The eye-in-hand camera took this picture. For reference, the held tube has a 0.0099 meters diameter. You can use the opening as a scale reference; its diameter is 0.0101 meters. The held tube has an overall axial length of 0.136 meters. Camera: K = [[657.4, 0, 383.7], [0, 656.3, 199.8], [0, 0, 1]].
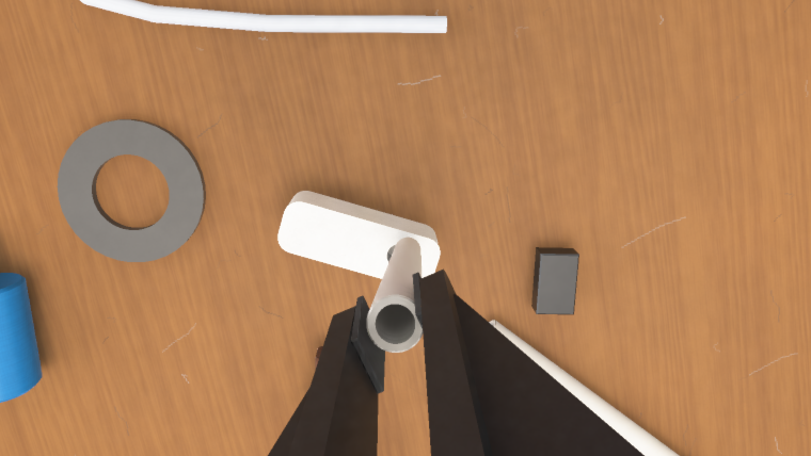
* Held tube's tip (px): (407, 250)
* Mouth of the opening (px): (399, 256)
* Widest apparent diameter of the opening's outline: 26 px
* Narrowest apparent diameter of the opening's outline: 25 px
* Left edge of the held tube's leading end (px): (394, 251)
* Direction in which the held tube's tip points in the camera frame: [0.05, -0.02, 1.00]
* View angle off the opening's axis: 17°
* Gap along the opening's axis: 6.5 mm
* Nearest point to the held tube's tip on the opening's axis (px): (400, 261)
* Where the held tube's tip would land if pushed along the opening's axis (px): (407, 245)
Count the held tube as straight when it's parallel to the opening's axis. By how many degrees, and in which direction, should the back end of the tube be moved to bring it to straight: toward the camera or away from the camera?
12°, away from the camera
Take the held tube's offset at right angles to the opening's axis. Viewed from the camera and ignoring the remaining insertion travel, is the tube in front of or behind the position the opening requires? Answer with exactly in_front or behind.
in_front
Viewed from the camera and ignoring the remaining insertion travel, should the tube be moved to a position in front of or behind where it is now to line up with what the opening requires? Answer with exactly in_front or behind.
behind
